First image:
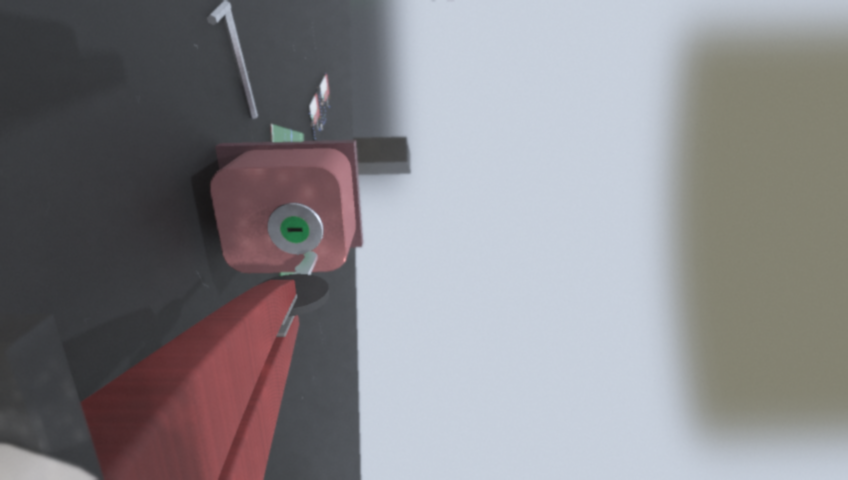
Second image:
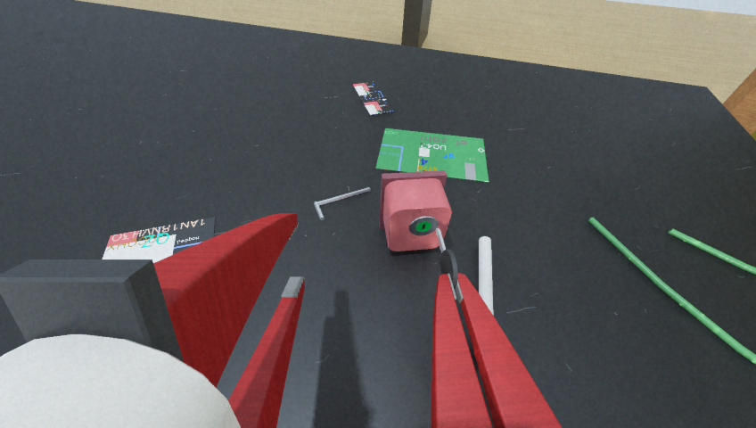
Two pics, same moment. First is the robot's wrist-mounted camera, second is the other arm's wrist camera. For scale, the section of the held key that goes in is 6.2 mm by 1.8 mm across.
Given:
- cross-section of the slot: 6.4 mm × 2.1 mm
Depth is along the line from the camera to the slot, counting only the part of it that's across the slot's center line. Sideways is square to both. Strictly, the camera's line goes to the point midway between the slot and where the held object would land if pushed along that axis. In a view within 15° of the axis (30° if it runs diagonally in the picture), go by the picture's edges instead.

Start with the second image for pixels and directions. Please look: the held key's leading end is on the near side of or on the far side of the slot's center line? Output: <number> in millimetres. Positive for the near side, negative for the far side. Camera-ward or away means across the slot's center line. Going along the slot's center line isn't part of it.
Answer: 5.2
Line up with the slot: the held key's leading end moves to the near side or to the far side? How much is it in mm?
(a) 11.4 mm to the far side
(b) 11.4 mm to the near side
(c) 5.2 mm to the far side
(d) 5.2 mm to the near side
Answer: c
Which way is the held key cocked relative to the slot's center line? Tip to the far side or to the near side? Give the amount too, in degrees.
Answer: 0.3 degrees to the far side
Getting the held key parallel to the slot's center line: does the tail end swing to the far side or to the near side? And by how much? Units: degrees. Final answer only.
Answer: 0.3 degrees to the far side
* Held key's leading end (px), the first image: [311, 253]
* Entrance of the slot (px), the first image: [294, 229]
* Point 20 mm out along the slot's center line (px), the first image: [282, 249]
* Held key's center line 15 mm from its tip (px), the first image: [303, 269]
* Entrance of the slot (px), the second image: [423, 226]
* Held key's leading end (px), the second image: [437, 228]
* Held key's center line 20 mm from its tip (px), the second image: [443, 251]
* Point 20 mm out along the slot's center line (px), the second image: [429, 248]
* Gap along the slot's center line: 9.0 mm
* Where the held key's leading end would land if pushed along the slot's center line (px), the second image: [434, 219]
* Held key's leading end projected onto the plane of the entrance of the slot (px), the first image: [315, 244]
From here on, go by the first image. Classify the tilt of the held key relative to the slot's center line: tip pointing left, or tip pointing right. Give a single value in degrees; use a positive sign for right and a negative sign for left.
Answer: 0.5
